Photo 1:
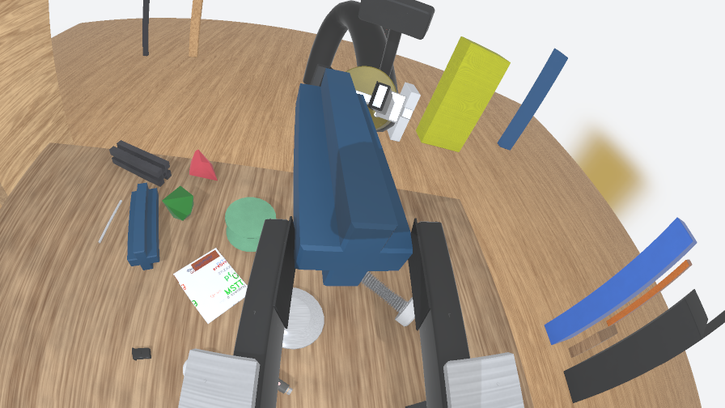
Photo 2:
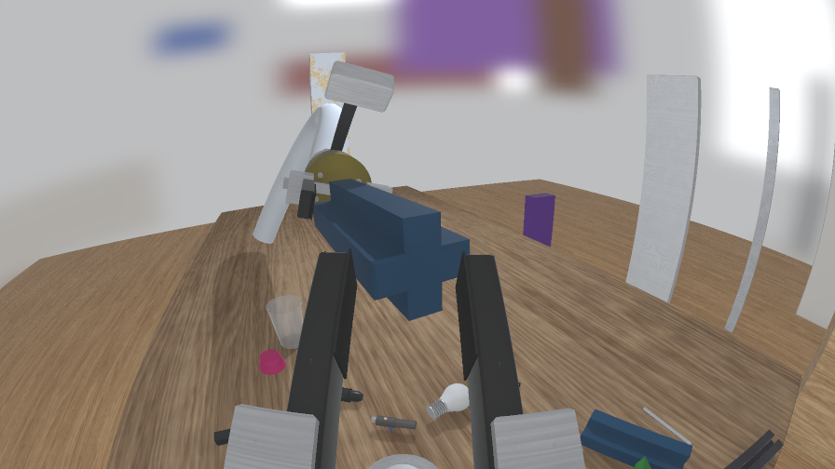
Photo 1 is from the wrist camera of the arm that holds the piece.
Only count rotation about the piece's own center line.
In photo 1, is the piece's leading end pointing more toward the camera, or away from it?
Away
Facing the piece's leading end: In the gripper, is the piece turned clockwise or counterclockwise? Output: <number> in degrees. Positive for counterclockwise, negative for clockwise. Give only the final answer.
16
